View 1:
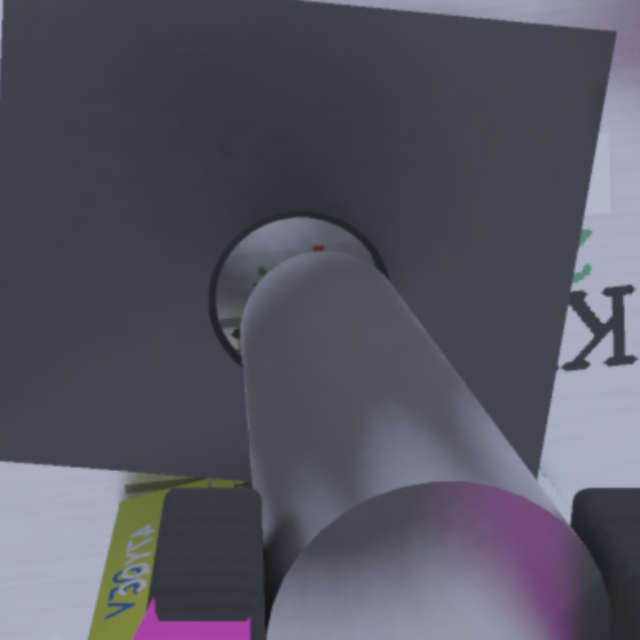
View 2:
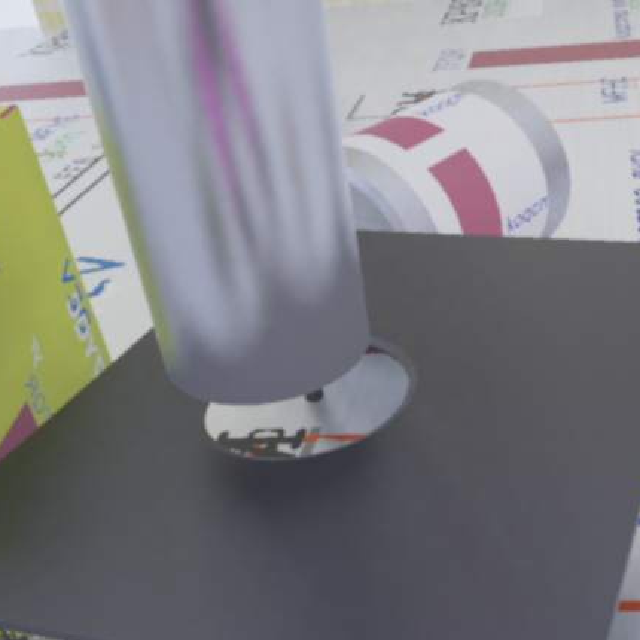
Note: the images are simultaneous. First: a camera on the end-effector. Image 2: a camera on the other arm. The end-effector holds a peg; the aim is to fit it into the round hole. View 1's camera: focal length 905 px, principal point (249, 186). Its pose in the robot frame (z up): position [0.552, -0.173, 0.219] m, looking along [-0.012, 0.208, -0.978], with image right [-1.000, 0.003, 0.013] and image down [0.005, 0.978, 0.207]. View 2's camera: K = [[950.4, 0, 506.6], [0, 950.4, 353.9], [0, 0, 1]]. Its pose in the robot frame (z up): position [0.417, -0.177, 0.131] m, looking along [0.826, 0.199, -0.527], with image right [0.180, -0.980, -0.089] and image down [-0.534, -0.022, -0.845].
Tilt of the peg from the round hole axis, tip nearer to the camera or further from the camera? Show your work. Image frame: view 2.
Tip at (269, 345)
30 mm back along its center line: (232, 169)
If it were straight, that would be at (223, 167)
The difference has a component of 3.3 px nearer to the camera
At about 2.29 px/mm, that's 3.3 / 2.29 = 1.4 mm
Its tail end leans asin(1.4 / 30) = 3° that way, so its tip points further from the camera
=> Further
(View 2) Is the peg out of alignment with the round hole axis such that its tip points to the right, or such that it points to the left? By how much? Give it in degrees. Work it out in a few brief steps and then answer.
Tip at (269, 345)
30 mm back along its center line: (232, 169)
If it were straight, that would be at (223, 167)
The difference has a component of 8.4 px to the right
At about 7.22 px/mm, that's 8.4 / 7.22 = 1.2 mm
Its tail end leans asin(1.2 / 30) = 2° that way, so its tip points to the left
=> 2° left
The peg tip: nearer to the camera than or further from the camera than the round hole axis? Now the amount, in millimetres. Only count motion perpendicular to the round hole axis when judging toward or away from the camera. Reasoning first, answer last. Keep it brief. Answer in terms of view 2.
View 2: tip at (269, 345), round hole at (306, 390)
View 1: tip at (323, 332), round hole at (299, 300)
Let g be the gap along the axis, d the offset away from view 2's camera, and s the offset to the right in view 2
s ≈ -4.0 mm
In view 2 it looks 8.4 mm out along the axis: 0.85 g + 0.53 d + 0.01 s = 8.4
In view 1 it looks 3.2 mm across the axis (right is positive): -0.96 d - 0.3 s = 3.2
Solving: g = 11.2 mm, d = -2.1 mm
=> 2.1 mm nearer
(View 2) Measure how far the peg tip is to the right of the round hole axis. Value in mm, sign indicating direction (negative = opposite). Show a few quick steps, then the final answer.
Tip at (269, 345), round hole at (306, 390)
Gap along the axis ≈ 11.2 mm
Pushed straight in, it lands at (284, 403)
Its miss has a component of 24.8 px to the left
Scale that way ≈ 6.13 px/mm
Offset = 24.8 / 6.13 = 4.0 mm
=> -4.0
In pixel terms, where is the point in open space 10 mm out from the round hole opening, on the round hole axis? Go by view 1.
(303, 317)
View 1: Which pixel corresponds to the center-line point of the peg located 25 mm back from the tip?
(341, 379)
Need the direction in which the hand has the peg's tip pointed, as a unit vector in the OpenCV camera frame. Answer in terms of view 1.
[-0.04, -0.15, 0.99]
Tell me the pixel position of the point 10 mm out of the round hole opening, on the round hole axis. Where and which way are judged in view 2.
(294, 340)
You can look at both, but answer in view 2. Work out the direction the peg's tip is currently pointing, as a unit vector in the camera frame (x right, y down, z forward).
[0.04, 0.83, 0.56]
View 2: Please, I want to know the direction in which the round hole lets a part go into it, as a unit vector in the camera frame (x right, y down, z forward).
[0.09, 0.85, 0.53]
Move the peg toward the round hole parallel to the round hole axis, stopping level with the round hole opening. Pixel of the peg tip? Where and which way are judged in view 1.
(318, 312)
